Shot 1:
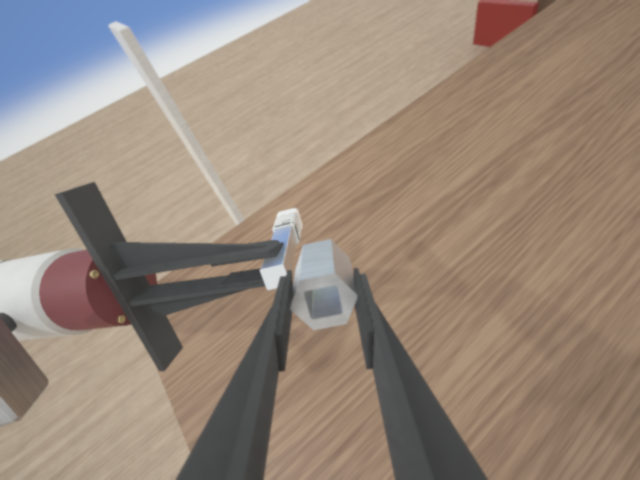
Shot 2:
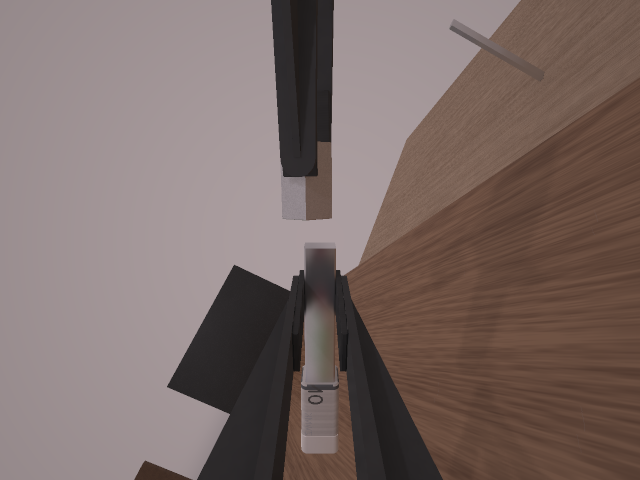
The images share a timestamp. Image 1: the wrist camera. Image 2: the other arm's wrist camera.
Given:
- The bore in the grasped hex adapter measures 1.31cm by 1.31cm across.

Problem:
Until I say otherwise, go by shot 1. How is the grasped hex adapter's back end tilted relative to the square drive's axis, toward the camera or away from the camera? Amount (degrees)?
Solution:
Toward, 1°

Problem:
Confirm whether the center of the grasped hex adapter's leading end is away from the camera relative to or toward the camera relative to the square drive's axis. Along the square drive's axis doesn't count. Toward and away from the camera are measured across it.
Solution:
Toward

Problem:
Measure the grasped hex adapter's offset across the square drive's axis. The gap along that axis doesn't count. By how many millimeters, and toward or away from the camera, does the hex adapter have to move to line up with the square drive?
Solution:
15.7 mm away from the camera.

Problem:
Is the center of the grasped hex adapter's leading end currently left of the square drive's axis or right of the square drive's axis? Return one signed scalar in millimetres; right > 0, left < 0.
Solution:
22.6

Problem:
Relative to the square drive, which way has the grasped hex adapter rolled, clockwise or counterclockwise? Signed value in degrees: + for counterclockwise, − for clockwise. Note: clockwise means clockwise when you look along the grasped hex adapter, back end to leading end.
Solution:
-2
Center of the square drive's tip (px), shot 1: x=275, y=277
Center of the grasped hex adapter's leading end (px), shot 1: x=322, y=263
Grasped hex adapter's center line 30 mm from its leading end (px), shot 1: x=323, y=296
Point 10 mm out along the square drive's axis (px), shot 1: x=272, y=287
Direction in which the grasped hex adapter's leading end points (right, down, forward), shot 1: [-0.01, -0.37, 0.93]
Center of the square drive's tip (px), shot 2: x=319, y=245
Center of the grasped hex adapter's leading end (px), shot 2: x=308, y=217
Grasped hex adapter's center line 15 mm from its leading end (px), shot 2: x=307, y=186
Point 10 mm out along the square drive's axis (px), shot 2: x=319, y=220
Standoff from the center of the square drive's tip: 8.3 mm
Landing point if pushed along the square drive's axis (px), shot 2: x=308, y=234
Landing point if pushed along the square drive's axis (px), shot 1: x=322, y=256

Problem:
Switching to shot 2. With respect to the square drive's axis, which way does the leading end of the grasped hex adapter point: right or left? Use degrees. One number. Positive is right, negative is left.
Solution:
1
